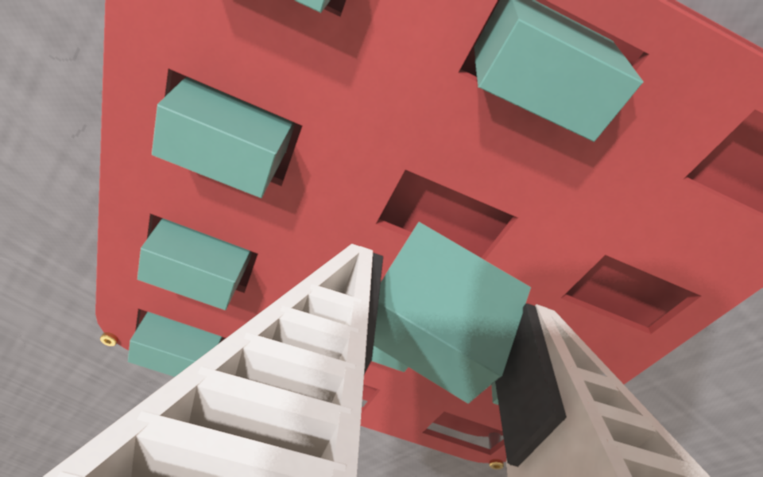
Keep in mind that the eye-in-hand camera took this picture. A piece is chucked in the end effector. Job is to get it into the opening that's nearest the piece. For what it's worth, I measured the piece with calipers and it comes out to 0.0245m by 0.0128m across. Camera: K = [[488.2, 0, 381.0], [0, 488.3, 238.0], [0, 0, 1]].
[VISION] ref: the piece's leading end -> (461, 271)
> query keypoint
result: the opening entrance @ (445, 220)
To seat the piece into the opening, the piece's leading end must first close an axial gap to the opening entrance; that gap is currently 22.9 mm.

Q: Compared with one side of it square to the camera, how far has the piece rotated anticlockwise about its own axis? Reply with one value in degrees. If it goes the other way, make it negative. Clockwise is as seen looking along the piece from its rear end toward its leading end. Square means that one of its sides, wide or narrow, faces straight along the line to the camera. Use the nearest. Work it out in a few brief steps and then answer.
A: Across its leading end, its midline runs from (408, 240) to (514, 303)
Square to the camera, that would run from (406, 245) to (518, 299)
So it's rolled about 7° clockwise
Answer: -7
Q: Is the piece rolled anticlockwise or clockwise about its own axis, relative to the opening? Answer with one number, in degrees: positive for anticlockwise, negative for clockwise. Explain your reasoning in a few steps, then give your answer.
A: Across its leading end, its midline runs from (408, 240) to (514, 303)
Matched to the opening, that would run from (409, 238) to (512, 305)
So it's rolled about 4° anticlockwise
Answer: 4
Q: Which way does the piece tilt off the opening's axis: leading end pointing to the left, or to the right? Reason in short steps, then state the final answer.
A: Leading end at (461, 271)
20 mm back along its center line: (424, 347)
If it were straight, that would be at (462, 353)
The difference has a component of 38.4 px to the left
At about 5.86 px/mm, that's 38.4 / 5.86 = 6.6 mm
Its rear end leans asin(6.6 / 20) = 19° that way, so its leading end points to the right
Answer: right
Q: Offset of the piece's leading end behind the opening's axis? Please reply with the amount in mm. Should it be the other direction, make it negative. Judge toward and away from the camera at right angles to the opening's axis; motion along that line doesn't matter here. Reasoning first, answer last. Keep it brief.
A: Leading end at (461, 271), opening at (445, 220)
Gap along the axis ≈ 22.9 mm
Pushed straight in, it lands at (459, 204)
Its miss has a component of 16.1 px toward the viewer
Scale that way ≈ 3.33 px/mm
Offset = 16.1 / 3.33 = 4.8 mm
Answer: -4.8
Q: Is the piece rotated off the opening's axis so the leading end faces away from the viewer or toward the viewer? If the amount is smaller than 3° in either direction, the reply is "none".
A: none
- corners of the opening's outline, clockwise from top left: (405, 169), (518, 217), (479, 265), (375, 224)
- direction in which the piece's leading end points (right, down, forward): [0.43, -0.62, 0.66]
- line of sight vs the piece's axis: 47°
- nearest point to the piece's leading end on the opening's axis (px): (443, 288)
